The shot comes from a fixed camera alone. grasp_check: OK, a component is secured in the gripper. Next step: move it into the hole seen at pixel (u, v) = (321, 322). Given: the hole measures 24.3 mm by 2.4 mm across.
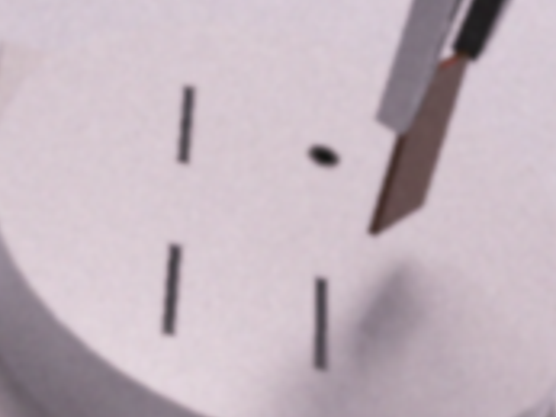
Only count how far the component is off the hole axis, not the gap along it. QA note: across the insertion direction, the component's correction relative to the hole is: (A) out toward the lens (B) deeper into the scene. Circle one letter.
A

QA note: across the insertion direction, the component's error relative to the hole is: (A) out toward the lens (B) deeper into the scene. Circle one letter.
B

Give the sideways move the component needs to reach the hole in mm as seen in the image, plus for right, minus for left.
-5 mm

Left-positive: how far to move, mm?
5 mm

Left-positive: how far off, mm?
-5 mm

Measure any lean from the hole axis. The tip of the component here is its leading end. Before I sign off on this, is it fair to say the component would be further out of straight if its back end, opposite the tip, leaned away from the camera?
Yes

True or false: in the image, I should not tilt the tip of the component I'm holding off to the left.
False

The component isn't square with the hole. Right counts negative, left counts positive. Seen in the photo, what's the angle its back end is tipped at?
5°

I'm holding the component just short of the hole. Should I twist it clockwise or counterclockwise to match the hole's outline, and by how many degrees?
Counterclockwise, 29 degrees.

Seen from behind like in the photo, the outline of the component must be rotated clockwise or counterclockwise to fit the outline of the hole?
counterclockwise

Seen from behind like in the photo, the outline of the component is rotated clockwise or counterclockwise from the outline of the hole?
clockwise
